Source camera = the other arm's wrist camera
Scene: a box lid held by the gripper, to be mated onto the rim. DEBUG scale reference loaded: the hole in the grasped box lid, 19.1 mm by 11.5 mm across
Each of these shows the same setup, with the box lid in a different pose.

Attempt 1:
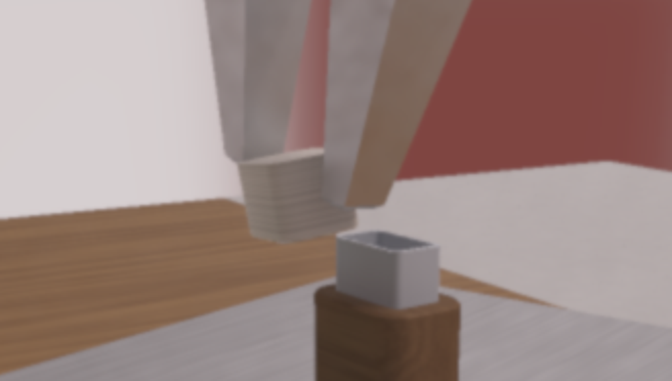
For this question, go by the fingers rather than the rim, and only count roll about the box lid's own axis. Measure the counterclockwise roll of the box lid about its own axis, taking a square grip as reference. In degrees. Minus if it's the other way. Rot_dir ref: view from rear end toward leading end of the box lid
-14
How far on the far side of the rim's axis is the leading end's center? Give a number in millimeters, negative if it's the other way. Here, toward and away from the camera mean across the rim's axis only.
-9.5
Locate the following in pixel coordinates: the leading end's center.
(303, 232)
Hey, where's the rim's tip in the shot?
(387, 240)
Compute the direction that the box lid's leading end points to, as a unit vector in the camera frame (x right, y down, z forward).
[0.16, 0.94, 0.31]

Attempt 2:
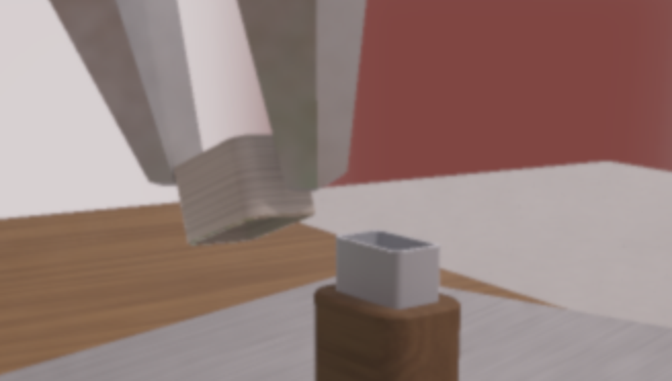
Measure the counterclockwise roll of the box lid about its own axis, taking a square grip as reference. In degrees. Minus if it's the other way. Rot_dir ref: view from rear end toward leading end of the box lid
-16
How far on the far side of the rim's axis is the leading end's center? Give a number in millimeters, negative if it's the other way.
-15.9
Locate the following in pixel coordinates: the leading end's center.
(251, 230)
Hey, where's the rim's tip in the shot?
(387, 240)
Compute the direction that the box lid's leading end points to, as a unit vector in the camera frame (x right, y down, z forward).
[0.18, 0.98, 0.05]

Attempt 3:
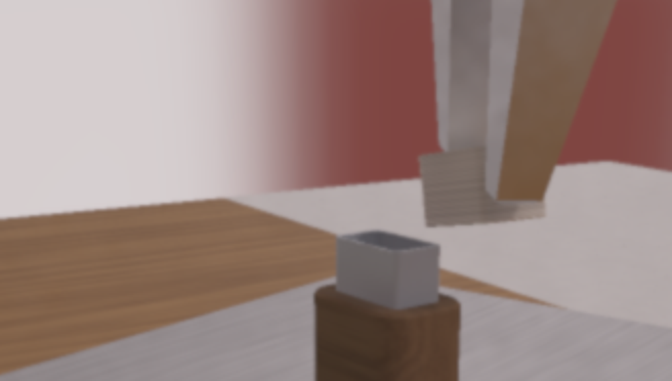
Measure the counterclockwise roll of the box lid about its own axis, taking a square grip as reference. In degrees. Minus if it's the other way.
+20
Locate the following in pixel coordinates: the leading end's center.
(484, 222)
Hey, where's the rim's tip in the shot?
(387, 240)
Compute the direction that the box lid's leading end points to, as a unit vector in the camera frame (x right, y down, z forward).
[0.10, 0.97, 0.21]

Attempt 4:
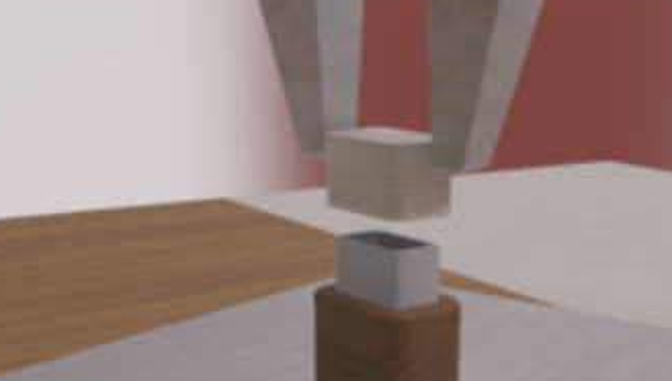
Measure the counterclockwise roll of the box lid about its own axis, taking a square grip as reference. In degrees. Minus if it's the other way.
-14
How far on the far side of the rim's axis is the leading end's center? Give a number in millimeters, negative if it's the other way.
-0.4
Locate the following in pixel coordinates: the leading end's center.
(387, 209)
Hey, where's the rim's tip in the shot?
(387, 240)
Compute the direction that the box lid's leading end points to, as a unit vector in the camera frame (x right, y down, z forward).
[-0.01, 0.93, 0.37]

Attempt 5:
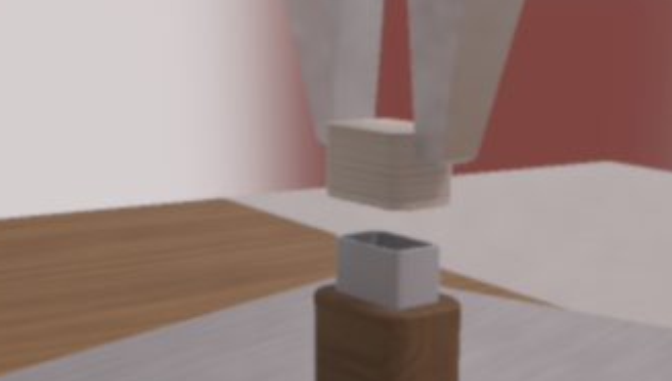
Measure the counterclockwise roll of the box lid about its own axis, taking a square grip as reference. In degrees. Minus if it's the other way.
0
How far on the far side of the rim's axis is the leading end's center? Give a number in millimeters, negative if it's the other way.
0.0
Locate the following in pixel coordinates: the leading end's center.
(387, 199)
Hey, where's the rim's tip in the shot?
(387, 240)
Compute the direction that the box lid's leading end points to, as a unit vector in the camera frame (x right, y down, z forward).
[-0.01, 0.93, 0.37]

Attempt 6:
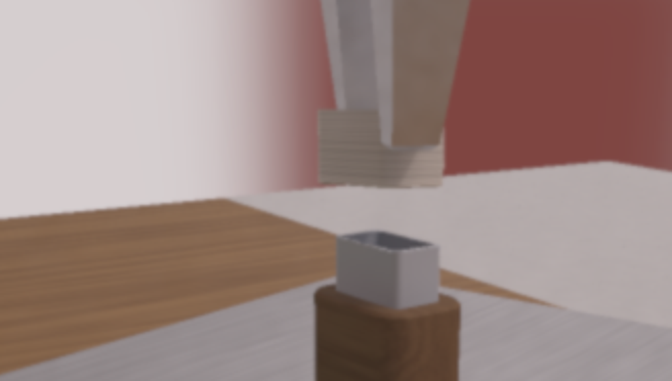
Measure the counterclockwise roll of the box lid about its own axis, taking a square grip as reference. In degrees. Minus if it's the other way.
+24
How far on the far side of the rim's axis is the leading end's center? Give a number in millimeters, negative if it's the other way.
+1.0
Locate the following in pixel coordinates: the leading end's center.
(379, 184)
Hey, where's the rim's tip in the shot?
(387, 240)
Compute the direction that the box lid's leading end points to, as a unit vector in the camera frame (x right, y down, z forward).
[-0.01, 0.96, 0.27]

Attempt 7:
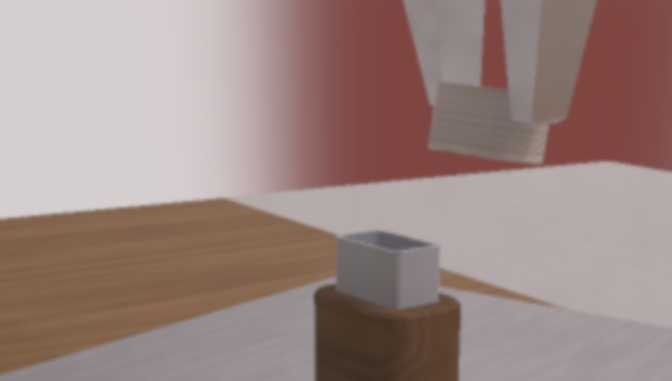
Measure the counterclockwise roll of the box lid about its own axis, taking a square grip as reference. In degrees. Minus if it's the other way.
+9
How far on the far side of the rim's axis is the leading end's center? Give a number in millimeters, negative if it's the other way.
+25.6
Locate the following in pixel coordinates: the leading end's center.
(484, 156)
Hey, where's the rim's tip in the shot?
(387, 240)
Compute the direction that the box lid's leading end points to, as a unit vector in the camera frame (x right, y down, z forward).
[-0.13, 0.95, 0.28]
